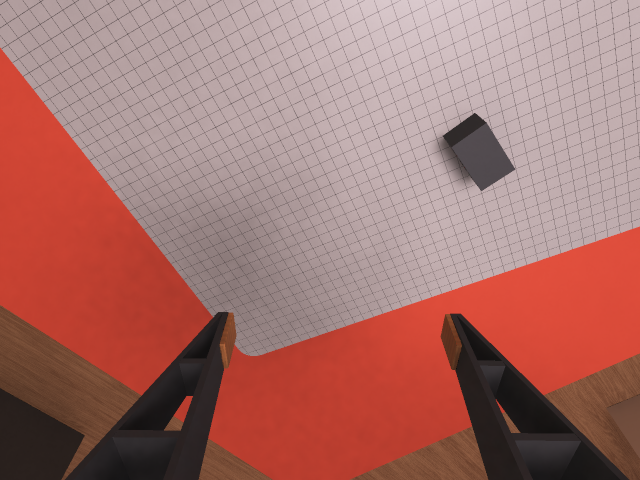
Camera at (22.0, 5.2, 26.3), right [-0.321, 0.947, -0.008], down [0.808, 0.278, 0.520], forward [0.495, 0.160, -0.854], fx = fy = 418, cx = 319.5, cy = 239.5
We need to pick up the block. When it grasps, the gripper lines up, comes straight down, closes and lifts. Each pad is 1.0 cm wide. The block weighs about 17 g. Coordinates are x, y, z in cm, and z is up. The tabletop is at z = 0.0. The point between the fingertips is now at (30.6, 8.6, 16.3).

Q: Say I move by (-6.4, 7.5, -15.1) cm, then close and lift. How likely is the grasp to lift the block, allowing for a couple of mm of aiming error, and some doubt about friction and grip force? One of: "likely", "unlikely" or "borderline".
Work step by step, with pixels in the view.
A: Open fingertips: (433, 98) and (547, 98)
Their height above the table: 1.2 cm
Way in: clear.
Between the pads: nothing. They close 0.6 cm to the side of it.
Answer: unlikely
